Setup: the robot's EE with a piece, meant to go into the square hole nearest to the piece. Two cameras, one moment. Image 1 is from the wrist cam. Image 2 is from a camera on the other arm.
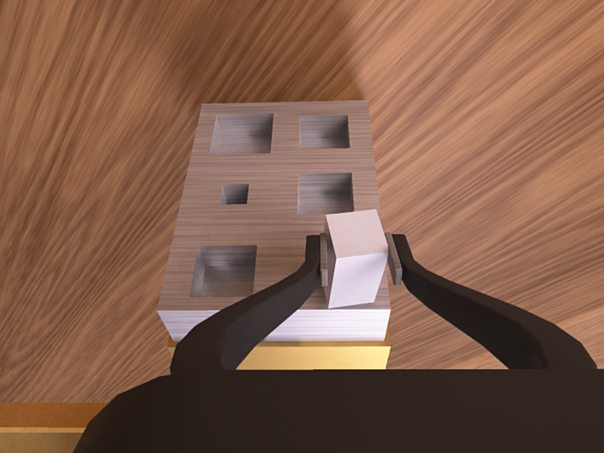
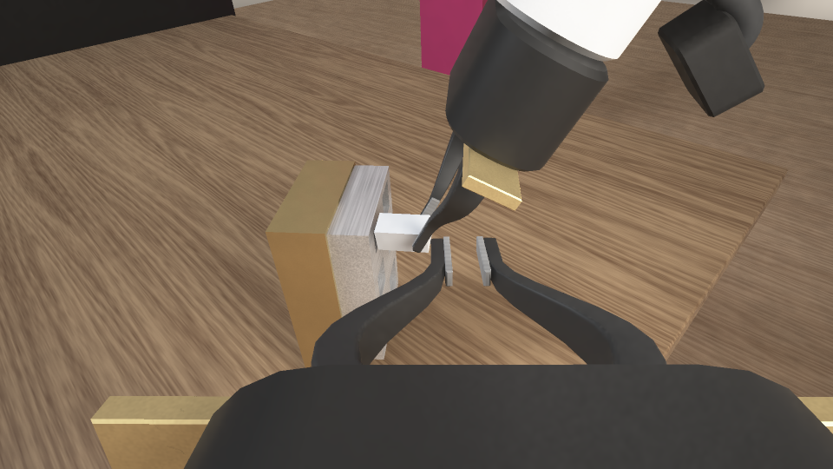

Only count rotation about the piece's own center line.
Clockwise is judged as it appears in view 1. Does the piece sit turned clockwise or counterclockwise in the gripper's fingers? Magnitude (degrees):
counterclockwise, 10°
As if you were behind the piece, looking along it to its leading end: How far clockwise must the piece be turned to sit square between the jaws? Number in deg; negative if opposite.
10
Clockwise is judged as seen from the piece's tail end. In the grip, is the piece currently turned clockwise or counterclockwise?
counterclockwise
